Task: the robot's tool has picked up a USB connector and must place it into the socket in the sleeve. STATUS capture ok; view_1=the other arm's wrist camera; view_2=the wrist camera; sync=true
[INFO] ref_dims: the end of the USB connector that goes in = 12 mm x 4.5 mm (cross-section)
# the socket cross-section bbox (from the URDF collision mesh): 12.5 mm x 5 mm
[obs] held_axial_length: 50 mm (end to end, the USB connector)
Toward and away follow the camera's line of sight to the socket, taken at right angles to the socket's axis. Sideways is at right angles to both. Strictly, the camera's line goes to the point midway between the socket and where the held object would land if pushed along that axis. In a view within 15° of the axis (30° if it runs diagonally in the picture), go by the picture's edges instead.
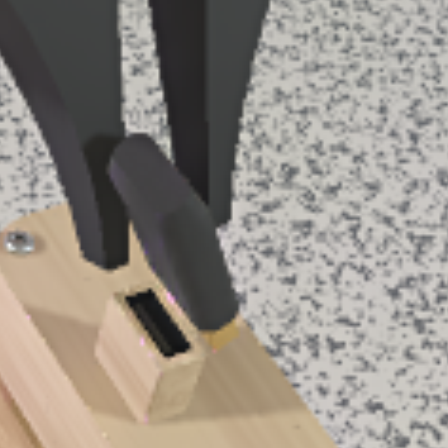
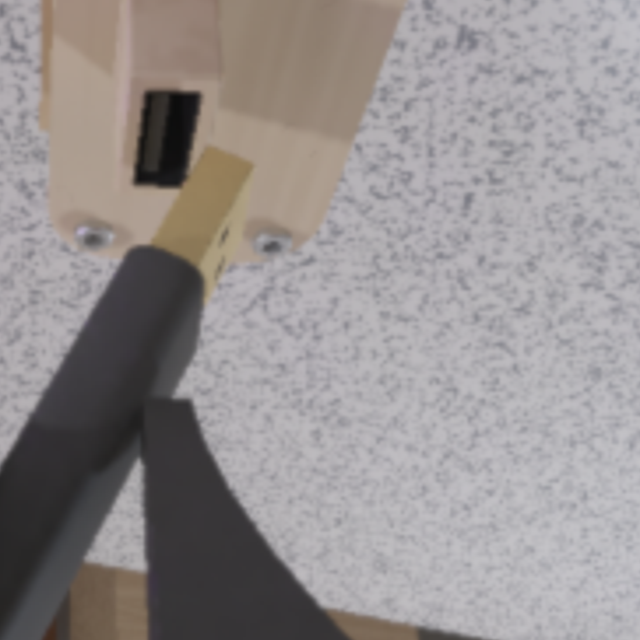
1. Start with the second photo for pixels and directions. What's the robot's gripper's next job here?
Tilt the USB connector's back end 27° right, pivoting on its leading end. Roll it 3° clockwise, as seen from its back end. Move the USB connector 0.50 cm left and 0.37 cm toward the camera. Then slide it straight in.
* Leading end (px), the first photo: (204,313)
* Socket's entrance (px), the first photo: (158,323)
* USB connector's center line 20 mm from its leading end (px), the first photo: (185,263)
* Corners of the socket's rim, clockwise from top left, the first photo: (123,298), (151,288), (194,349), (165,359)
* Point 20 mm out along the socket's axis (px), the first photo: (187,235)
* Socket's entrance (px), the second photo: (165,141)
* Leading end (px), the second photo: (225,193)
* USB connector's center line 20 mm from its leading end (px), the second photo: (124,374)
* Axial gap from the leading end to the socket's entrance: 0.32 cm
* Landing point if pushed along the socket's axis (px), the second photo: (224,166)
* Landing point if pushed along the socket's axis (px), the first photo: (199,326)
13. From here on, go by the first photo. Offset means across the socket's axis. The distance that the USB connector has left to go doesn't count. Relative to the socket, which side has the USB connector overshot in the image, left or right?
Right
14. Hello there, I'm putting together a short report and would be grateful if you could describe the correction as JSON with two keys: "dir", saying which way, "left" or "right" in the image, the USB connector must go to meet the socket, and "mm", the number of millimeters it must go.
{"dir": "left", "mm": 5.9}
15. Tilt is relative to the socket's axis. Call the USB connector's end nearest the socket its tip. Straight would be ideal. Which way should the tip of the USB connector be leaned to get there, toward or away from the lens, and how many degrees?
Toward the lens, 24°
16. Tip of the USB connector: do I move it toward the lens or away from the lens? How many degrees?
Toward the lens, 24°
